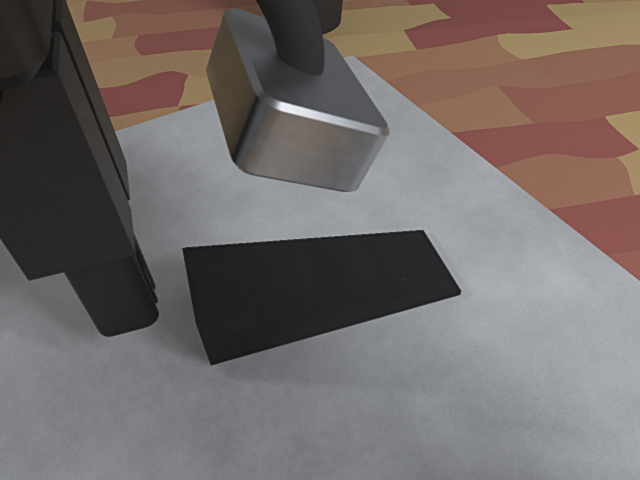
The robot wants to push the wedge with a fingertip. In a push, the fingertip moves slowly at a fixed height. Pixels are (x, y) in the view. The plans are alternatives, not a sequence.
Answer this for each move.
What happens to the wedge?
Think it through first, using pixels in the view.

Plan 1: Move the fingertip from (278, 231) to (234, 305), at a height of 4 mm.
Center of mass: (292, 288)
Looking along the push, its line passes 22 mm right of the center of mass.
Pushing on the right turns it counterclockwise.
Answer: It slides, and turns counterclockwise by about 25° (seen from above).

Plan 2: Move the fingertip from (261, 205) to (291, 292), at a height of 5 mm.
Center of mass: (292, 288)
The line of the push goes through the center of mass.
That leaves almost no lever to turn it.
Answer: It slides along with almost no turn.

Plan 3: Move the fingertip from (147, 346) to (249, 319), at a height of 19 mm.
Center of mass: (292, 288)
Looking along the push, its line passes 16 mm right of the center of mass.
Pushing on the right turns it counterclockwise.
Answer: It slides, and turns counterclockwise by about 10° (seen from above).

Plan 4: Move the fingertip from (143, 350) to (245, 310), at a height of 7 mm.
Center of mass: (292, 288)
The line of the push goes through the center of mass.
That leaves almost no lever to turn it.
Answer: It slides along with almost no turn.

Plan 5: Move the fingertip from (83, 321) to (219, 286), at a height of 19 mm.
Center of mass: (292, 288)
Looking along the push, its line passes 4 mm left of the center of mass.
That leaves almost no lever to turn it.
Answer: It slides along with almost no turn.
